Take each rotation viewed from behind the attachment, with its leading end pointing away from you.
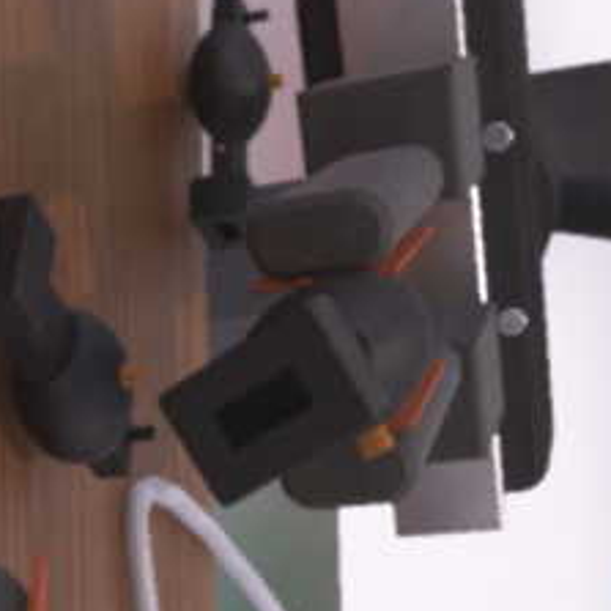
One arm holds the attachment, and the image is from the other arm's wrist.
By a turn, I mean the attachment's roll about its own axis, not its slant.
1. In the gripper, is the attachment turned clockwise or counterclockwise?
Clockwise
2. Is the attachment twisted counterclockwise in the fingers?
No
